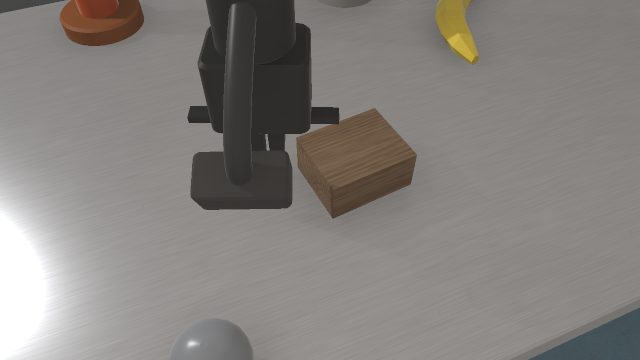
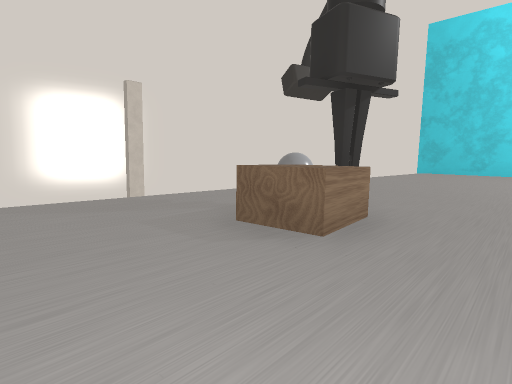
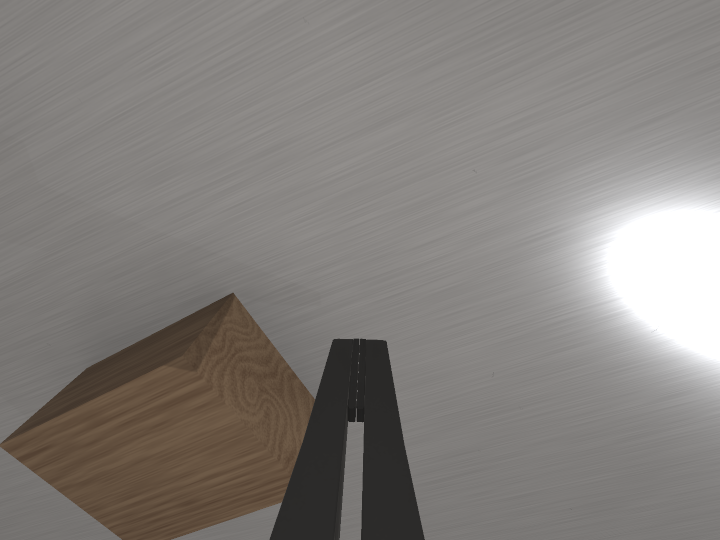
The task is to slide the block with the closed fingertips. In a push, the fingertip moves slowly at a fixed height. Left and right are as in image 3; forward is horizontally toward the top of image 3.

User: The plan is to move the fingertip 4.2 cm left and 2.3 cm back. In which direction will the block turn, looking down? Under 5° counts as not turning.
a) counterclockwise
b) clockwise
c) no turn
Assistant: c
